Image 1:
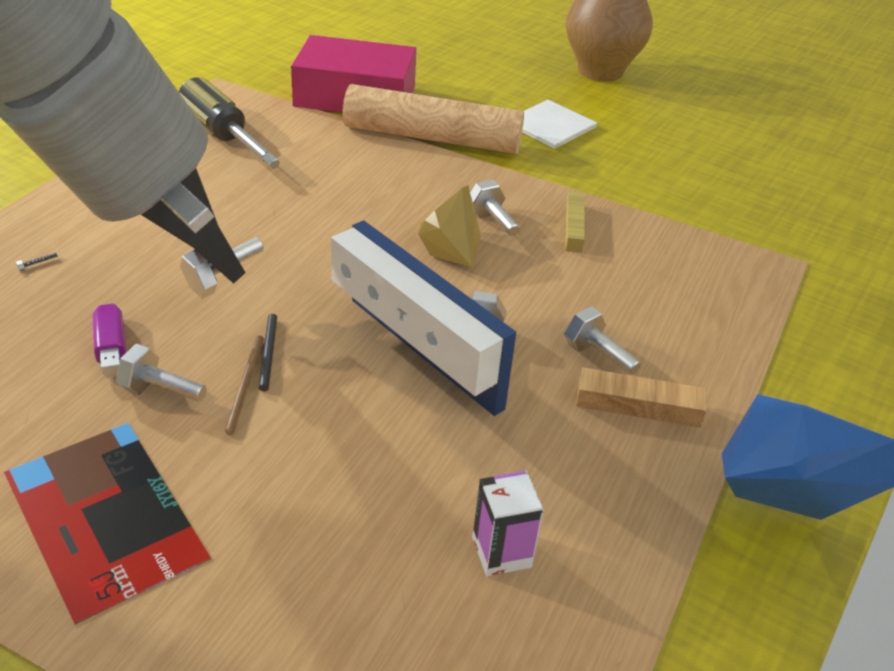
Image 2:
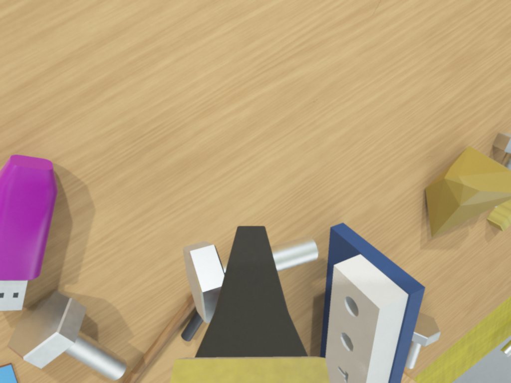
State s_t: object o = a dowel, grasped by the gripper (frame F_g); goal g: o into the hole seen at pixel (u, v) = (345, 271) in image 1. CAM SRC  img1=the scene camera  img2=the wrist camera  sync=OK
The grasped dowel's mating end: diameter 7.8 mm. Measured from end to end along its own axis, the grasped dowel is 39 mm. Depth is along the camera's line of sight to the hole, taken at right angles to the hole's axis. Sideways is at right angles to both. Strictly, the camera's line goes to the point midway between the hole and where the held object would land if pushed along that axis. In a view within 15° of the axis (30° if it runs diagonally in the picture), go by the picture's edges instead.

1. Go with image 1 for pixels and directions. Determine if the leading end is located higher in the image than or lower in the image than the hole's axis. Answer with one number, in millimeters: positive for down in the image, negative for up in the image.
-28.9
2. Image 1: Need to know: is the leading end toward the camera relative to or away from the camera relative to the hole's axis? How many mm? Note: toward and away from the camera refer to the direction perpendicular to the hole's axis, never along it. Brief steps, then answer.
Image 1: leading end at (259, 244), hole at (345, 271)
Image 2: leading end at (312, 247), hole at (351, 306)
Let g be the gap along the axis, d the offset away from image 1's camera, and s the offset downward in image 1
s ≈ -28.9 mm
In image 1 it looks 32.7 mm out along the axis: 0.88 g + 0.48 d + 0.02 s = 32.7
In image 2 it looks -20.5 mm across the axis (down is positive): -0.97 d - 0.24 s = -20.5
Solving: g = 22.4 mm, d = 28.3 mm
So: Away, 28.3 mm
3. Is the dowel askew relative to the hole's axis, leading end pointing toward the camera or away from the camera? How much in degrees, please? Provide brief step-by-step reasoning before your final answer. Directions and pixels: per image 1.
If it were straight, the dowel would be seen about 65° from end-on
It's seen about 68° from end-on
Its back end leans 68 - 65 = 3° away from the camera, so its leading end points toward the camera
So: Toward, 3°
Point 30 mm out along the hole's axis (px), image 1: (294, 295)
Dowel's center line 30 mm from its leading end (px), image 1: (207, 270)
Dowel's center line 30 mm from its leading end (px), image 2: (221, 275)
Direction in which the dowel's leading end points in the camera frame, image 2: [0.92, -0.22, 0.32]
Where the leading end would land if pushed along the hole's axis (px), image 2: (368, 226)
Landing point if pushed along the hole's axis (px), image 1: (297, 228)
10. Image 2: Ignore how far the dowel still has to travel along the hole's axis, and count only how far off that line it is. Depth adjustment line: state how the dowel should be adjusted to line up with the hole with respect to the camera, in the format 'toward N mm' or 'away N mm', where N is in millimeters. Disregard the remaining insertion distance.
away 33.2 mm
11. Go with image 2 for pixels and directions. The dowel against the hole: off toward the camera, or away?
toward the camera
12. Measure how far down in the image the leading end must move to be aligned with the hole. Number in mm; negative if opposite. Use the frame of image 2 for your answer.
23.3
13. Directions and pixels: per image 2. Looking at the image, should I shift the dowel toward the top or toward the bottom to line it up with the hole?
Shift it toward the bottom of the image.
